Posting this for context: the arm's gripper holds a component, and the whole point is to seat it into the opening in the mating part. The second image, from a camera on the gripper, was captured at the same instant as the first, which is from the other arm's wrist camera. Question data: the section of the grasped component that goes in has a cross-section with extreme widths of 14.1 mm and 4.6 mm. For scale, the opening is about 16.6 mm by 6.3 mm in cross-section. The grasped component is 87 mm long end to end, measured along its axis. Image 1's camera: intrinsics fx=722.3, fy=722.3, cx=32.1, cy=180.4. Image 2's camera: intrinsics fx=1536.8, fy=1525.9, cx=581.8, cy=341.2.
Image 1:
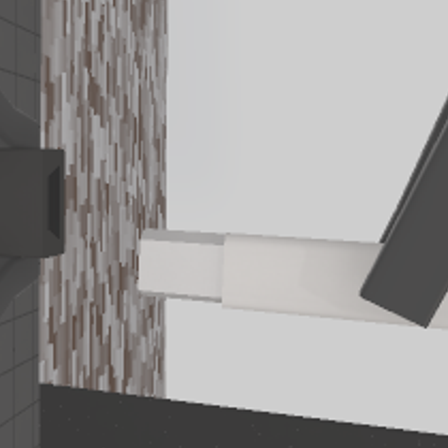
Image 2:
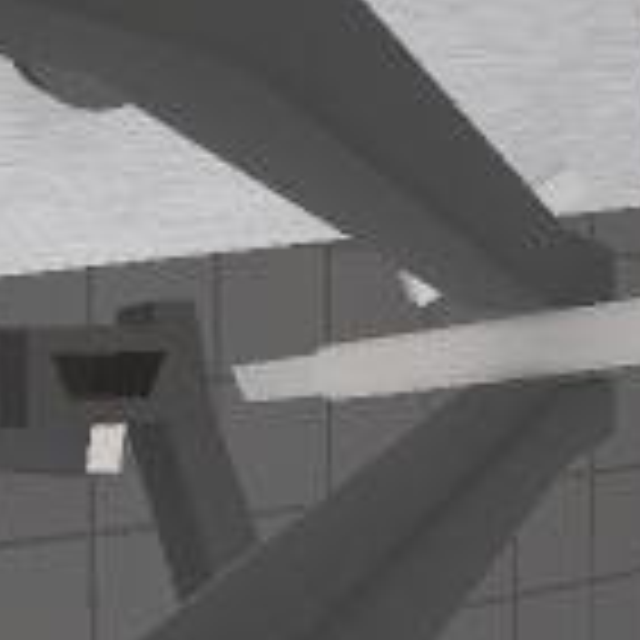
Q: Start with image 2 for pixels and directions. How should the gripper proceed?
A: Tilt the component's rear end 6.8° down in the image and 2.1° toward the camera, pivoting on its tip. Shift the component 12 mm toward the camera. Then push it straight in.
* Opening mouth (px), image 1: x=54, y=202
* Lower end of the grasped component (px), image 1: x=140, y=263
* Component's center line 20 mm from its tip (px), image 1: x=241, y=271
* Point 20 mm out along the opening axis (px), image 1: x=144, y=203
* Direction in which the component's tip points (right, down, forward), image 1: [-0.95, -0.05, 0.30]
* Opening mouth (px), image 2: x=110, y=376
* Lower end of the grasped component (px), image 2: x=275, y=381
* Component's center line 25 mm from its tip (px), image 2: x=407, y=363
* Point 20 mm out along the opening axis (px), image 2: x=195, y=381
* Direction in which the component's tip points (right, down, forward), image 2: [-0.76, 0.10, 0.64]
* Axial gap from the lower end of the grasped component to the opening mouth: 19 mm
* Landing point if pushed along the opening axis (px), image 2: x=191, y=377
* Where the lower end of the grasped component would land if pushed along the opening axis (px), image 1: x=53, y=259
